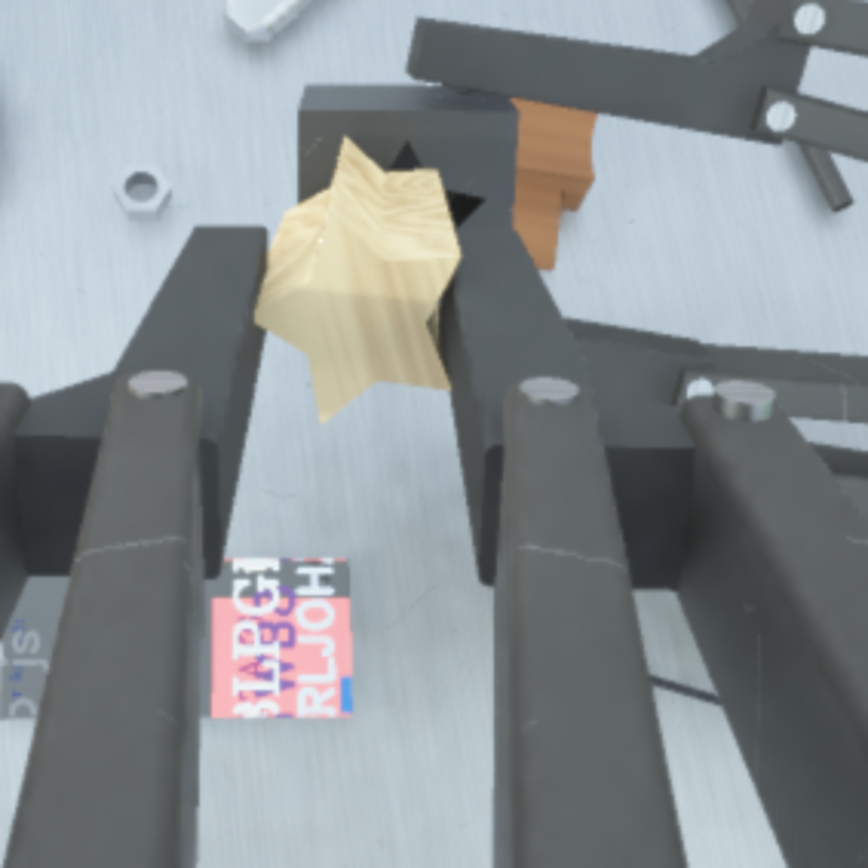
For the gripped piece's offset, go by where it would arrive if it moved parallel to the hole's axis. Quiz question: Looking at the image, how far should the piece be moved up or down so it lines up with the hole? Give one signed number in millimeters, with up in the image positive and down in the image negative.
-1.5 mm

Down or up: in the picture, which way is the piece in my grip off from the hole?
up

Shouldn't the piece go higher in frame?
No

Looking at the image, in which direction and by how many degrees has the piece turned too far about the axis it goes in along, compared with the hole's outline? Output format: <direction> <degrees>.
counterclockwise 16.6

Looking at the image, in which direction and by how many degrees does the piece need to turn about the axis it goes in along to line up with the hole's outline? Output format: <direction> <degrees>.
clockwise 16.6

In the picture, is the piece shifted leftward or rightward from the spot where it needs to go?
It's shifted leftward.

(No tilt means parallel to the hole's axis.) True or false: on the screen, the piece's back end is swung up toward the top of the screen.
True

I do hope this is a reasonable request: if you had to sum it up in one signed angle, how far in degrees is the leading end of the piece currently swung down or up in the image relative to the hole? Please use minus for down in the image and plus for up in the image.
-2.6°
